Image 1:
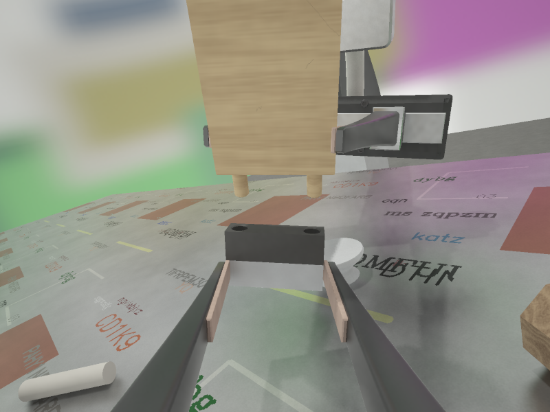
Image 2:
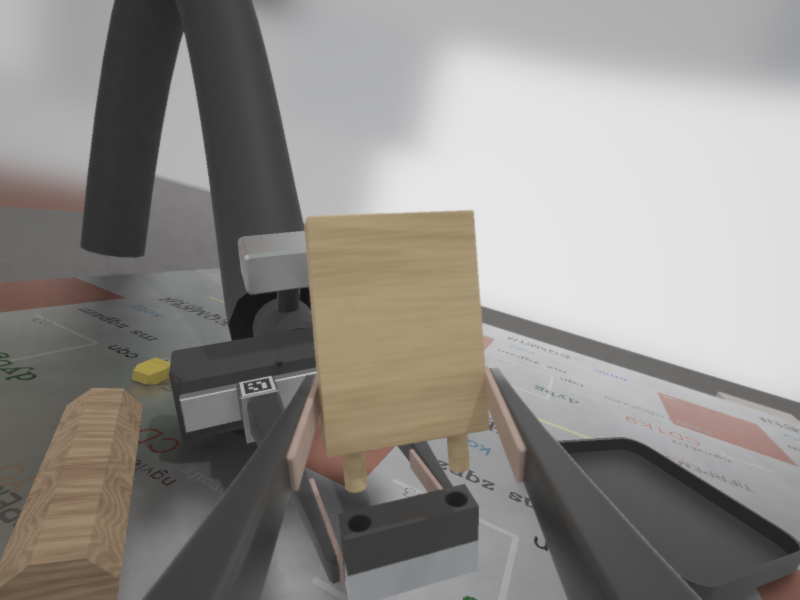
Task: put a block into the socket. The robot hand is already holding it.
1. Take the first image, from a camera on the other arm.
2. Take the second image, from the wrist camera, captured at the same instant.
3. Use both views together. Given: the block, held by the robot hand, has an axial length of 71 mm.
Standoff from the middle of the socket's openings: 13.4 mm
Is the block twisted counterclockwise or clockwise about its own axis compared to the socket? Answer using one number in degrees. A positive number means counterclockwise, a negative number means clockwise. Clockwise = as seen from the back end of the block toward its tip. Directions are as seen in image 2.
-1
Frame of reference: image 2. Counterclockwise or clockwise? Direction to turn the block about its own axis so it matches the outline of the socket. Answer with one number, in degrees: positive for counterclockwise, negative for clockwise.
1
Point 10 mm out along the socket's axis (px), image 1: (275, 205)
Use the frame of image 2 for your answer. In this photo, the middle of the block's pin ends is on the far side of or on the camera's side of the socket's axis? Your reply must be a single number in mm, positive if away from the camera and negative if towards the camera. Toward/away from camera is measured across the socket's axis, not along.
-3.4
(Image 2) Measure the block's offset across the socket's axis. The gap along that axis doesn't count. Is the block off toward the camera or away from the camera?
toward the camera
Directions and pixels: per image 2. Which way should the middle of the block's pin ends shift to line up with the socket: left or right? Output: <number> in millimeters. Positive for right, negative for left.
-0.4
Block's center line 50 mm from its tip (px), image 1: (268, 58)
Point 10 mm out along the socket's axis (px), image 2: (408, 480)
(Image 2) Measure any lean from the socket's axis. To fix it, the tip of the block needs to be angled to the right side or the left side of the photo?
It needs to be angled to the left side.
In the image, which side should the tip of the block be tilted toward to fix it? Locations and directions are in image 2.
Left
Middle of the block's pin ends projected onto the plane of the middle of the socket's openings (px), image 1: (277, 226)
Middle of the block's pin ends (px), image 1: (277, 194)
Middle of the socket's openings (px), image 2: (409, 509)
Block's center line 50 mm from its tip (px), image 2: (395, 295)
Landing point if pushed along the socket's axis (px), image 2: (410, 518)
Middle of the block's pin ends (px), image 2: (409, 478)
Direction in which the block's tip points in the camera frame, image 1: [0.06, 0.85, 0.52]
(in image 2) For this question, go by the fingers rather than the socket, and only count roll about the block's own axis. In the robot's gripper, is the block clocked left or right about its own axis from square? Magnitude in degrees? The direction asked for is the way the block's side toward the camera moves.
Right, 15°
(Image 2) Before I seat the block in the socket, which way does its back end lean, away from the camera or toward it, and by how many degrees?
Away from the camera, by 15 degrees.
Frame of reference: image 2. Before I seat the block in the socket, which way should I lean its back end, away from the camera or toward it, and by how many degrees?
Toward the camera, by 15 degrees.
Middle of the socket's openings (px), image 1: (275, 229)
